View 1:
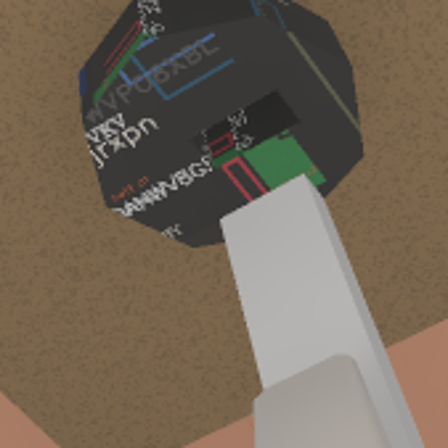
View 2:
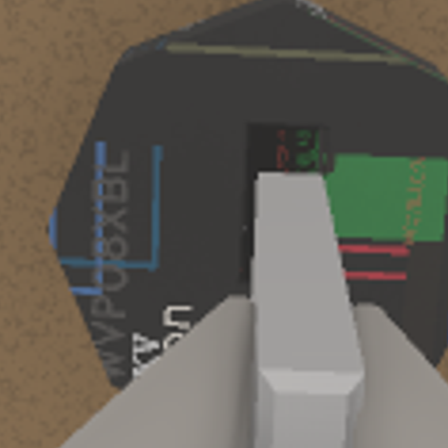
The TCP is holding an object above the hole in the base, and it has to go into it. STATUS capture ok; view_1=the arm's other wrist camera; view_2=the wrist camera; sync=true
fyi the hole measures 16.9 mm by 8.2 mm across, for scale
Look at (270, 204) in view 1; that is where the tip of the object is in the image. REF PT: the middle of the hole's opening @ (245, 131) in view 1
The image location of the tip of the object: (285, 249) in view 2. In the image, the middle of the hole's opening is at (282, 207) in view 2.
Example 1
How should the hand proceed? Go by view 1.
It's lined up and straight, so slide it straight in.
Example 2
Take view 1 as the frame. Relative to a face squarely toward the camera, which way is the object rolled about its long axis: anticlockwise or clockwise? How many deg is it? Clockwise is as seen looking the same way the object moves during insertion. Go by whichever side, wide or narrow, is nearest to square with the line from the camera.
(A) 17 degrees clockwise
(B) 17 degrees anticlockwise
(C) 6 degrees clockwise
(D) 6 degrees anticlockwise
B
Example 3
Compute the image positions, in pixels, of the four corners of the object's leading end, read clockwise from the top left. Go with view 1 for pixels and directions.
(227, 216), (299, 176), (313, 193), (241, 232)
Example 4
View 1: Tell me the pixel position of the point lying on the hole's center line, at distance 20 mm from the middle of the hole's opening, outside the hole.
(271, 211)
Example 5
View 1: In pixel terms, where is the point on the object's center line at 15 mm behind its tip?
(294, 277)
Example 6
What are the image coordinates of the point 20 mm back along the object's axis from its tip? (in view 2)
(290, 309)
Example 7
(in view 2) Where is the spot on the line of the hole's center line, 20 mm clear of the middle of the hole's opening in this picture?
(285, 254)
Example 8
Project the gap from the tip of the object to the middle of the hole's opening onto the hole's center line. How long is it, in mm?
18.6 mm
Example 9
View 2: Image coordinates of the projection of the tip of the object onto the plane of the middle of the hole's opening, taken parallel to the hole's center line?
(282, 206)
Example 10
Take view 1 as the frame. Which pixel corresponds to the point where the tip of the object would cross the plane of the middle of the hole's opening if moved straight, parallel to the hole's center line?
(246, 131)
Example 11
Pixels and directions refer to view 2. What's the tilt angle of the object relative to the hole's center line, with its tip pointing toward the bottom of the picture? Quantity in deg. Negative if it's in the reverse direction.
0
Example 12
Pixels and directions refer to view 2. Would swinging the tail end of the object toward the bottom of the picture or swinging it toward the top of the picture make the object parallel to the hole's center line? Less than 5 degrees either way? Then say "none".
none
